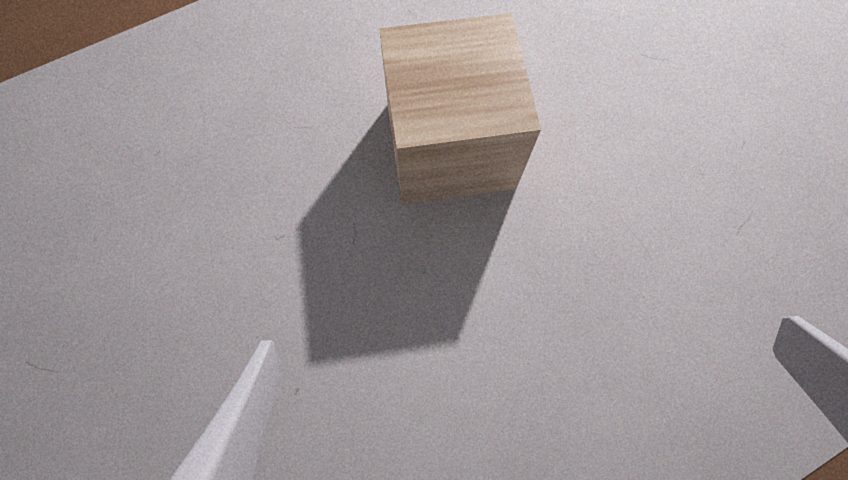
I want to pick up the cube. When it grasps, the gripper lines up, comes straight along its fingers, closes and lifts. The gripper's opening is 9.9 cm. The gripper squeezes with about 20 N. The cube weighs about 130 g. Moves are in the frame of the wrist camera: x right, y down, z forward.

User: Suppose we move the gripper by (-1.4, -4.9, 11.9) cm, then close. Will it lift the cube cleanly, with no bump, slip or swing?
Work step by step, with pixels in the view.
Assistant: Open fingertips: (321, 177) and (555, 168)
Their height above the table: 5.2 cm
Way in: clear.
Between the pads: nothing. They close 0.6 cm short of it.
Answer: No

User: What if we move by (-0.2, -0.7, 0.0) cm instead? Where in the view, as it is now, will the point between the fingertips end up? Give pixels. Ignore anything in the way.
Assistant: (520, 308)

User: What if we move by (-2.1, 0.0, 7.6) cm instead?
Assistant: (423, 300)

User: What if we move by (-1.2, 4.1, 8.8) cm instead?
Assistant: (448, 409)
